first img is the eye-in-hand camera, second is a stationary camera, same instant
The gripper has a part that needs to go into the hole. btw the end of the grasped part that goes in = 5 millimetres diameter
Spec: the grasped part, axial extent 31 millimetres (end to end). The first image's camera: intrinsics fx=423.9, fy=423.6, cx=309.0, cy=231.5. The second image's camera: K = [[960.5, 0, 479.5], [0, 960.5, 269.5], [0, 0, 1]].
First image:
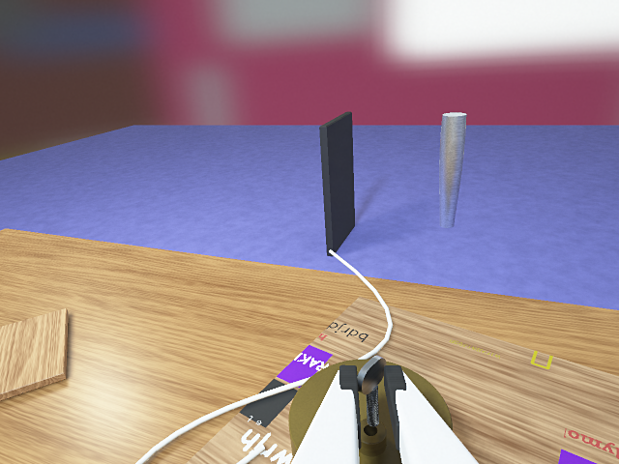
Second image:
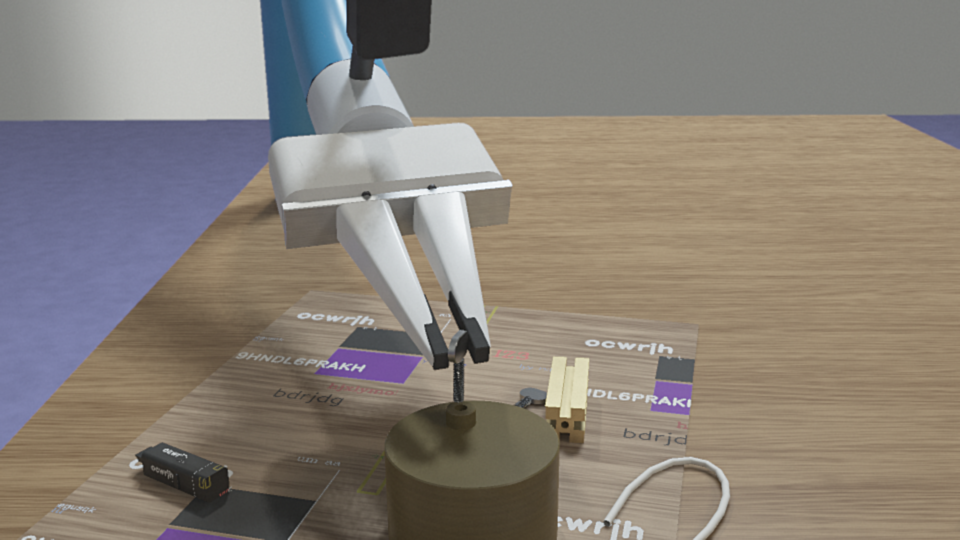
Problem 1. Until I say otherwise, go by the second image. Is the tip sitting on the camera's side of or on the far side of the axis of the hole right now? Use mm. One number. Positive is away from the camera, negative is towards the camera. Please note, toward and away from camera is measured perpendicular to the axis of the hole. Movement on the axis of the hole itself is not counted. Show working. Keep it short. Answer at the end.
The second image: tip at (458, 400), hole at (460, 407)
The first image: tip at (373, 422), hole at (370, 430)
Let g be the gap along the axis, d the offset away from the second image's camera, and s the offset to the right in the second image
s ≈ -0.9 mm
In the second image it looks 3.2 mm out along the axis: 0.88 g + 0.47 d = 3.2
In the first image it looks 3.0 mm out along the axis: 0.65 g - 0.74 d + 0.17 s = 3.0
Solving: g = 4.0 mm, d = -0.7 mm
Answer: -0.7

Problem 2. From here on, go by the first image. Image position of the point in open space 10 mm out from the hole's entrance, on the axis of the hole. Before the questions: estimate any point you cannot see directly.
(370, 412)

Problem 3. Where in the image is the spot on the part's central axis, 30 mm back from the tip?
(370, 365)

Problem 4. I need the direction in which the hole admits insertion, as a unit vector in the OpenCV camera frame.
[0.07, 0.91, 0.41]

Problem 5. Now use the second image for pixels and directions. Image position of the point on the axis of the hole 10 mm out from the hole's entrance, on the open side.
(460, 386)

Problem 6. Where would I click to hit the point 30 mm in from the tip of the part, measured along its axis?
(459, 336)

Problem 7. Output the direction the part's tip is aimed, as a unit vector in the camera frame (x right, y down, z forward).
[-0.01, 0.94, 0.34]

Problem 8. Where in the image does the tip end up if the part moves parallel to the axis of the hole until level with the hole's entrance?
(458, 408)

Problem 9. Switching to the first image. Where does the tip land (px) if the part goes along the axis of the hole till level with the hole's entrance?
(373, 429)

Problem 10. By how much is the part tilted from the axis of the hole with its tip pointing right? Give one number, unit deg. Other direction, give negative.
1
